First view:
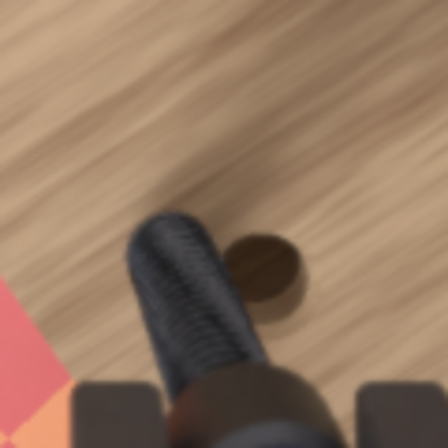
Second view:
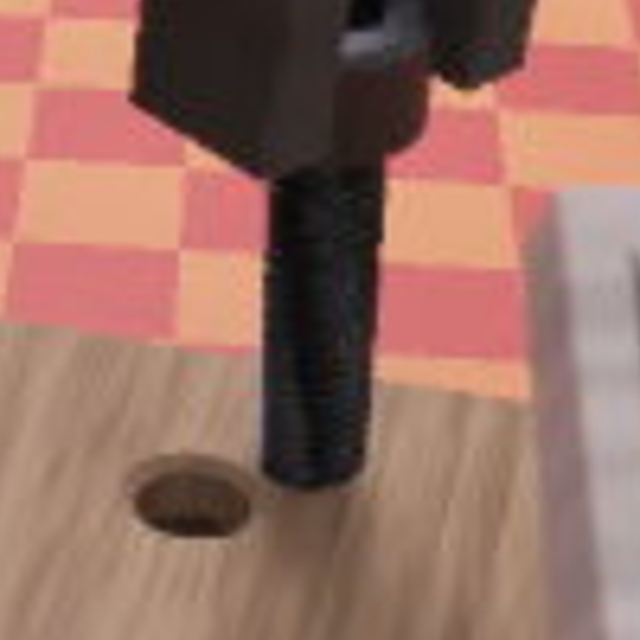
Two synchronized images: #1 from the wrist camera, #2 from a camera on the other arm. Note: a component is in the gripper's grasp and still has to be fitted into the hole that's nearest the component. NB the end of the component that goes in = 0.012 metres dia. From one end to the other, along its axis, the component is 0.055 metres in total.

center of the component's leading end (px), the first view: [169, 253]
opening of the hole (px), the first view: [263, 284]
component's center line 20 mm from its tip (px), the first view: [200, 332]
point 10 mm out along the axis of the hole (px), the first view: [275, 324]
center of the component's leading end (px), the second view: [310, 458]
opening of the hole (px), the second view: [192, 494]
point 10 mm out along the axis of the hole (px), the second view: [199, 417]
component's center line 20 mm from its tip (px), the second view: [319, 308]
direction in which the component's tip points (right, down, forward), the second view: [0.06, 0.77, 0.64]
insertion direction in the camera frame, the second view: [0.00, 0.81, 0.58]
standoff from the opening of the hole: 0.2 cm
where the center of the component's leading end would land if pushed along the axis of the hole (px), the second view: [309, 473]
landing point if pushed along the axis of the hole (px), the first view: [168, 246]
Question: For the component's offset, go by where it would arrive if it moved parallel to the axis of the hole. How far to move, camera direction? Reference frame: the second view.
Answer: 6 mm toward the camera.
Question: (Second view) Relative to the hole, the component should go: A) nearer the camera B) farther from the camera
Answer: A
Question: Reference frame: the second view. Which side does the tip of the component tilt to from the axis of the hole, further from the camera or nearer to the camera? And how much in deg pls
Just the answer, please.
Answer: 4.8° further
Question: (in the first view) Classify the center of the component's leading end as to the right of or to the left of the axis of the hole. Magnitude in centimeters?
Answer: 1.1 cm left
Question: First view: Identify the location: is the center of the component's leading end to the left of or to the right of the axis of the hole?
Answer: left
